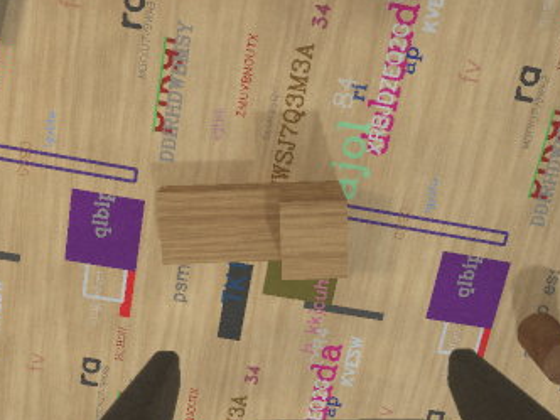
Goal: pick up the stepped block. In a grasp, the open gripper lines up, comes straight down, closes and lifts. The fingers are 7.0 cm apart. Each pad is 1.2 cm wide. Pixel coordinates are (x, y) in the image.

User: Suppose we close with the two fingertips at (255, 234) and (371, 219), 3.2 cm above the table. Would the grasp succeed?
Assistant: Yes.
